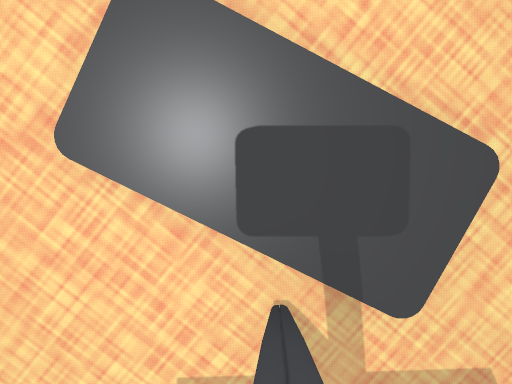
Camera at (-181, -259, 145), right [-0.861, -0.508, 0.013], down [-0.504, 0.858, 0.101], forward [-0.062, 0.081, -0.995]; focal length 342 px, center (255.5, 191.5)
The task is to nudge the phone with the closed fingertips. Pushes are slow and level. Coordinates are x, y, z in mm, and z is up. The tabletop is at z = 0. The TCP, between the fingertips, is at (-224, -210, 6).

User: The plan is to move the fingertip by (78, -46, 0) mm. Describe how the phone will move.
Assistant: It slides, and turns clockwise by about 20° (seen from above).

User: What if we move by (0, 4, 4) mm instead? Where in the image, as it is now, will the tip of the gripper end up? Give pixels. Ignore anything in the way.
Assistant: (275, 319)

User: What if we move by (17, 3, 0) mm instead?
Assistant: (240, 294)

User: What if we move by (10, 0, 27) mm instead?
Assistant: (261, 328)

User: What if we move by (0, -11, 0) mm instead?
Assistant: (293, 285)
